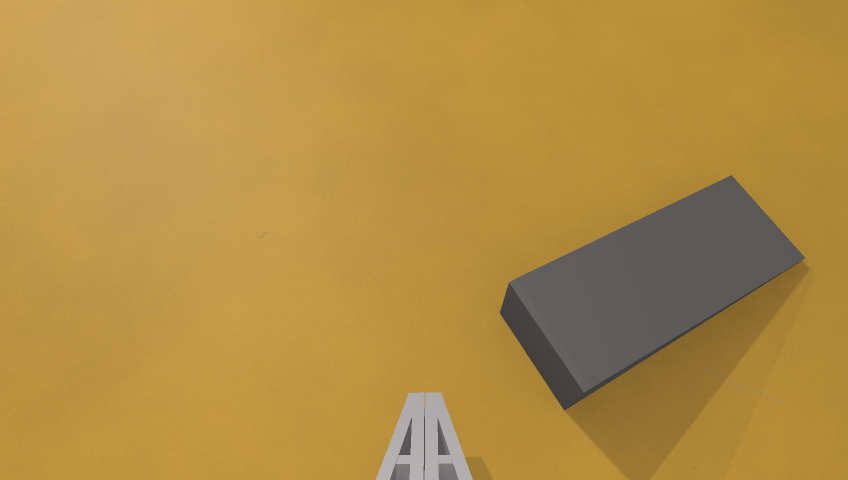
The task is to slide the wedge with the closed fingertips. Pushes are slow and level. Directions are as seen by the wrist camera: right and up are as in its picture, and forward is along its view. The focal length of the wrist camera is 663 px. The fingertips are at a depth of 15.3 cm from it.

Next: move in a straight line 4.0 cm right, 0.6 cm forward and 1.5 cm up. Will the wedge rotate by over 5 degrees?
Yes.
